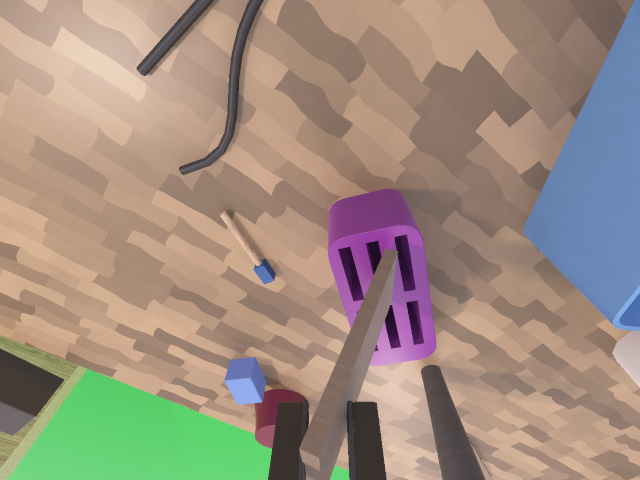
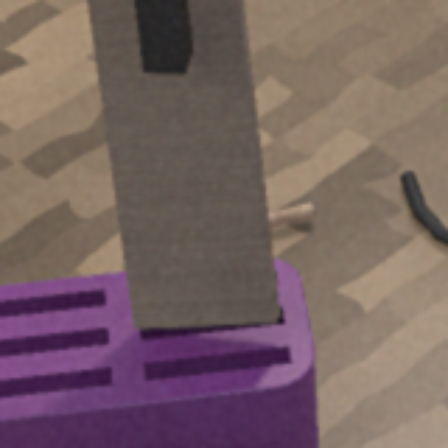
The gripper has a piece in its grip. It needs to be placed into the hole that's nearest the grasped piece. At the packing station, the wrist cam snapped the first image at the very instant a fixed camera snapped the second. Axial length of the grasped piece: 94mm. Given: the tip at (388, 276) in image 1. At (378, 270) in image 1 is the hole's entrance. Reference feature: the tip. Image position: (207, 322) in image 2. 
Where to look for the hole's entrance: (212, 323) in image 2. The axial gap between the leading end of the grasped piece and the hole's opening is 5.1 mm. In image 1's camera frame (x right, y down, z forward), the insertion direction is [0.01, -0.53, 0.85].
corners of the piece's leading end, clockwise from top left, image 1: (385, 248), (398, 251), (391, 301), (380, 298)
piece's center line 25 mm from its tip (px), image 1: (374, 312)
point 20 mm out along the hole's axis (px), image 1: (383, 295)
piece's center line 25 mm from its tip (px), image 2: (195, 228)
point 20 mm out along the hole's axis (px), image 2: (206, 266)
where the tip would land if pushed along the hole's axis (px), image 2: (208, 336)
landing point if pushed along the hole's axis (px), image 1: (387, 270)
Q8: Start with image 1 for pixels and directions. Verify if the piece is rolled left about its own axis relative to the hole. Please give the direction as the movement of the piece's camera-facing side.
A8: no
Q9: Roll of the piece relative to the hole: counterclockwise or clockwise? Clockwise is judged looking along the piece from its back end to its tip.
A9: clockwise
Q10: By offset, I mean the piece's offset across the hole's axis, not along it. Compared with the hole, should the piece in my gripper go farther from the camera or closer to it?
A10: It should go closer to the camera.
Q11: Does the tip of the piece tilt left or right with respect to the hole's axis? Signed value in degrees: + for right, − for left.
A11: +24
